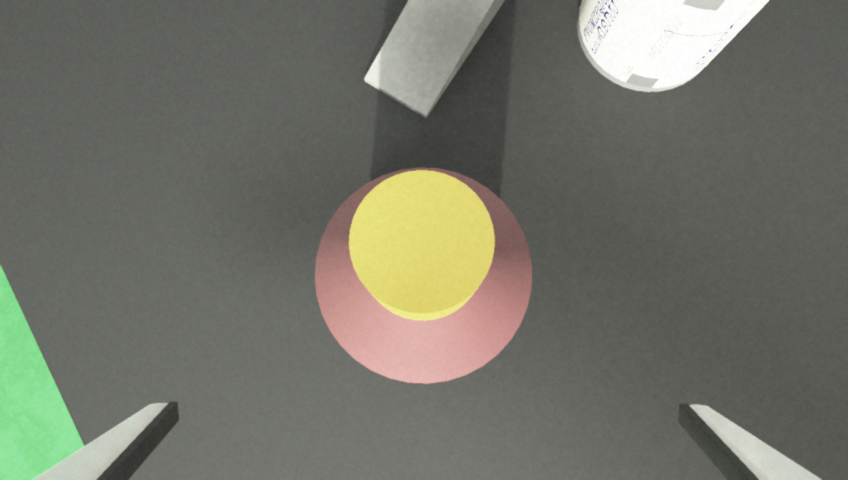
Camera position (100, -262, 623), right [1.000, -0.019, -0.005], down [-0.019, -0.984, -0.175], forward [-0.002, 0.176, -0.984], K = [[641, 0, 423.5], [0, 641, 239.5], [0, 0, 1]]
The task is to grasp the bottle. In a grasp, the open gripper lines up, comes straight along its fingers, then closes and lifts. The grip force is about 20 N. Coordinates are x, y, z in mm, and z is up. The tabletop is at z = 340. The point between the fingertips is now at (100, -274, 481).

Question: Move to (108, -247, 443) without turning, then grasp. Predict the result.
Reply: It's held firmly, and lifts cleanly.

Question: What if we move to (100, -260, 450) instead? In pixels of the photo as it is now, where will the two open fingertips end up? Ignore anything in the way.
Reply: (225, 347) and (628, 348)
